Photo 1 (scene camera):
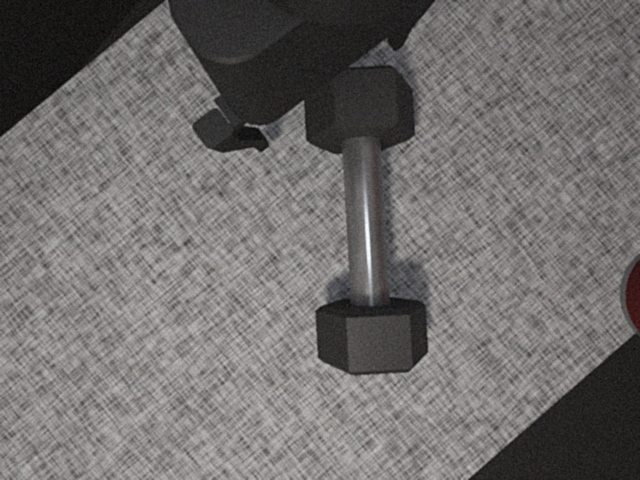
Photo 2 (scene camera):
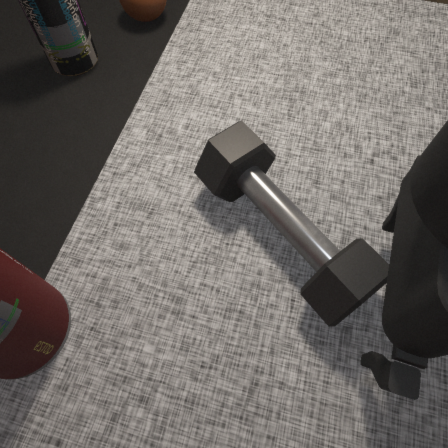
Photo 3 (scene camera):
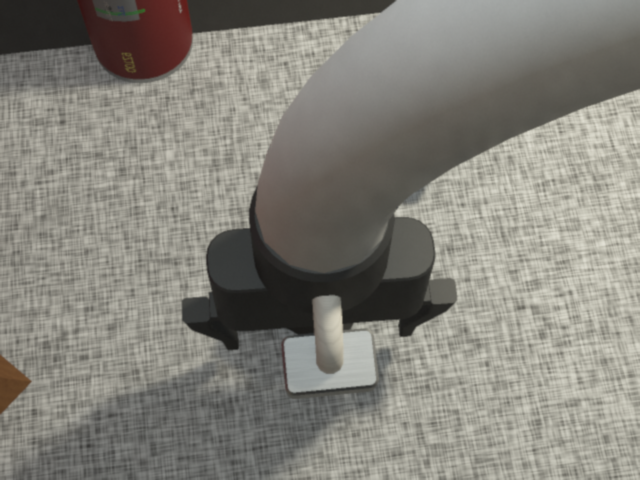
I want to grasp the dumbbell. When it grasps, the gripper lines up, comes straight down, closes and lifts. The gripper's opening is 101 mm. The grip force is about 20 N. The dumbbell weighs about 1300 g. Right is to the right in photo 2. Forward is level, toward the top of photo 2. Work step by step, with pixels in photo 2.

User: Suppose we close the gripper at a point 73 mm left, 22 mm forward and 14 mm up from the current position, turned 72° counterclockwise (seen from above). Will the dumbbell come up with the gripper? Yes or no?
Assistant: Open fingertips: (227, 219) and (342, 294)
Their height above the table: 36 mm
Way in: a finger hits the dumbbell at (350, 288).
Answer: No
